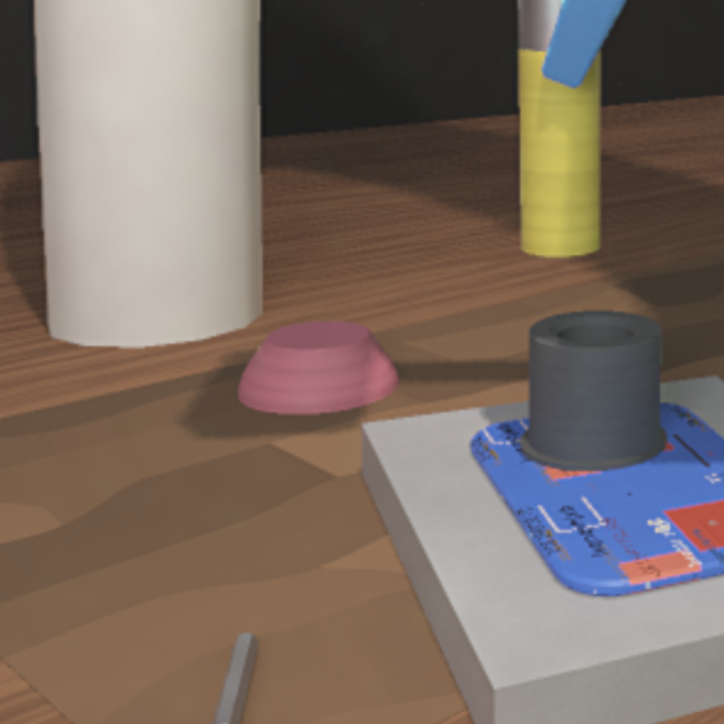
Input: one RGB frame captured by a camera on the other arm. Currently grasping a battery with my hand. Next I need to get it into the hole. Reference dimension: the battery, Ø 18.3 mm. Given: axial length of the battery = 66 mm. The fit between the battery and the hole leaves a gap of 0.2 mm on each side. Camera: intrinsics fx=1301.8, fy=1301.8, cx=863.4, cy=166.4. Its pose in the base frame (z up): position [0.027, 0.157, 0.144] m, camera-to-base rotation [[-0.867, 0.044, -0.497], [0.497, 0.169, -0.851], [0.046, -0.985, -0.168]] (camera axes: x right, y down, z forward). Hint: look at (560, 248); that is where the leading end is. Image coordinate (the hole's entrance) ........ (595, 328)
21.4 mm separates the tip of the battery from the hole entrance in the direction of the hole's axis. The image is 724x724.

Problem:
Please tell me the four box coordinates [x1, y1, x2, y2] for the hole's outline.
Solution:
[556, 317, 634, 339]
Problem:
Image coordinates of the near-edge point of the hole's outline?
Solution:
(596, 339)
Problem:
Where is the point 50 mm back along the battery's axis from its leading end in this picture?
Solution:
(559, 39)
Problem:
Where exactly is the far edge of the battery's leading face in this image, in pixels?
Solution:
(561, 239)
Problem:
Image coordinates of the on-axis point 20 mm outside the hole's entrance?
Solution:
(596, 249)
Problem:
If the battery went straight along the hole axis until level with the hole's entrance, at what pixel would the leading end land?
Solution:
(560, 334)
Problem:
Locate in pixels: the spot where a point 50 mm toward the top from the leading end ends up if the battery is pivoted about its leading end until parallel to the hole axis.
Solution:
(562, 39)
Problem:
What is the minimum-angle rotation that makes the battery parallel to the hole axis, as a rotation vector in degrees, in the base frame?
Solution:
[0, -1, 0]
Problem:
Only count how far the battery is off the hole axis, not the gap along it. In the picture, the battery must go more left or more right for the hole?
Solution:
More right
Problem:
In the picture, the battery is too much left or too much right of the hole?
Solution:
Too much left
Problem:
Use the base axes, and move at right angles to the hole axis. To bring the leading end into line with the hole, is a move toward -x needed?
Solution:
yes
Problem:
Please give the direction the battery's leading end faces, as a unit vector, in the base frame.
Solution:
[-0.01, 0.00, -1.00]
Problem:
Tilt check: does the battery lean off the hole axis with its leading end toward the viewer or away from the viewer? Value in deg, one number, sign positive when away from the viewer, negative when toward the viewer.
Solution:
0
